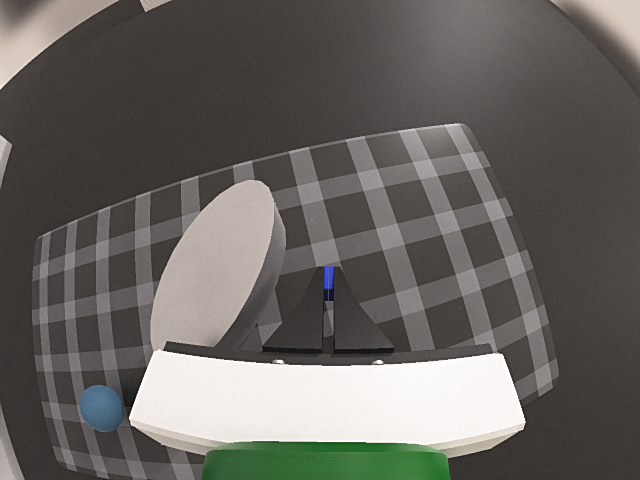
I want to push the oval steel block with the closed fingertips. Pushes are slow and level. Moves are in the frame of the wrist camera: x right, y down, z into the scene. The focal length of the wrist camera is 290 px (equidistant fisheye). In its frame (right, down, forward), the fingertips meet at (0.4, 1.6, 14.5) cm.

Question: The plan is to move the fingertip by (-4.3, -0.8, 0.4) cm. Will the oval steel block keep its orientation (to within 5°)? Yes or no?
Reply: No

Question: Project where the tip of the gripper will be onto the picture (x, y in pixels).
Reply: (247, 255)

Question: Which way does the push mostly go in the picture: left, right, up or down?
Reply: left
